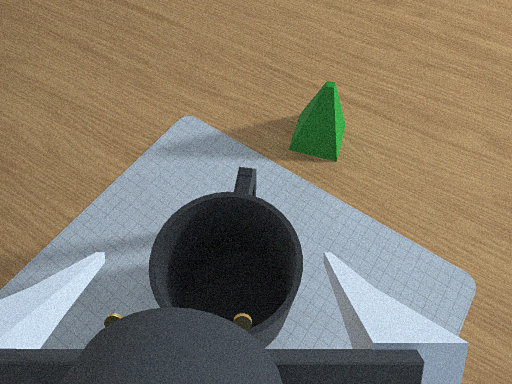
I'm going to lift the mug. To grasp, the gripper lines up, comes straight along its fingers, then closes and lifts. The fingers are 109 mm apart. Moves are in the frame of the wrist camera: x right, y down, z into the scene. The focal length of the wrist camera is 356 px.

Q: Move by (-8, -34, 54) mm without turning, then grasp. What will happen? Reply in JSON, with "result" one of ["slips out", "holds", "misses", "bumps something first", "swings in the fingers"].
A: {"result": "slips out"}

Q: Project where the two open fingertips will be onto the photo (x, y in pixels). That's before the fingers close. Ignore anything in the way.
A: (127, 189) and (295, 189)
